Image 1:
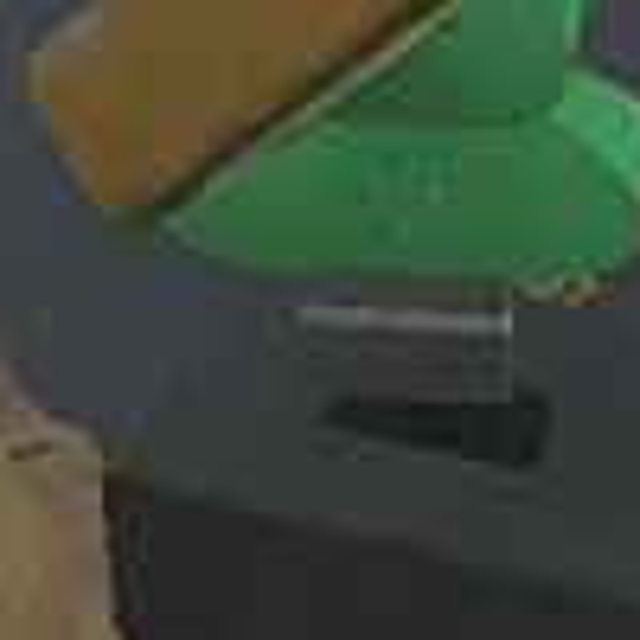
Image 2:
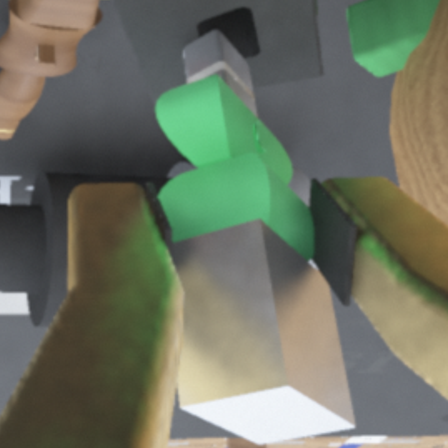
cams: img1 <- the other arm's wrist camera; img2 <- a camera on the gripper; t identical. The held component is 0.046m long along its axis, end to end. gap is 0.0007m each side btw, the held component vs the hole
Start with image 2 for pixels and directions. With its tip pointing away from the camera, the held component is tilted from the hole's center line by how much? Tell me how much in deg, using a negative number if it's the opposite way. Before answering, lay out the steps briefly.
If it were straight, the held component would be seen about 59° from end-on
It's seen about 59° from end-on
Its tail end leans 59 - 59 = 0°
Answer: 0

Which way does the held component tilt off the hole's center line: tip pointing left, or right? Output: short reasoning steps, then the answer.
Tip at [213, 53]
30 mm back along its center line: [249, 277]
If it were straight, that would be at [237, 278]
The difference has a component of 11.9 px right
At about 9.0 px/mm, that's 11.9 / 9.0 = 1.3 mm
Its tail end leans asin(1.3 / 30) = 2° that way, so its tip points left
Answer: left

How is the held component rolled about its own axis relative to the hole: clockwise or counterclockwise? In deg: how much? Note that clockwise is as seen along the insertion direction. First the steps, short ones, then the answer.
Across its tip, its midline runs from [194, 60] to [233, 46]
Matched to the hole, that would run from [192, 58] to [234, 49]
So it's rolled about 14° counterclockwise
Answer: 14° counterclockwise
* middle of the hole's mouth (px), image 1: [448, 411]
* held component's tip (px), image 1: [419, 369]
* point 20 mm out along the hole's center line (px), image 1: [440, 65]
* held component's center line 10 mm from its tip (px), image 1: [410, 207]
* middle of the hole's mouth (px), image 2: [228, 36]
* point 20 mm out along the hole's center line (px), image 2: [245, 184]
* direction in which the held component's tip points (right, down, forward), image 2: [-0.05, -0.92, 0.40]
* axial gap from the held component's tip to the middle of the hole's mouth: 0.5 mm
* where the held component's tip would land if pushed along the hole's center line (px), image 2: [213, 50]
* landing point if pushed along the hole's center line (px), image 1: [419, 378]
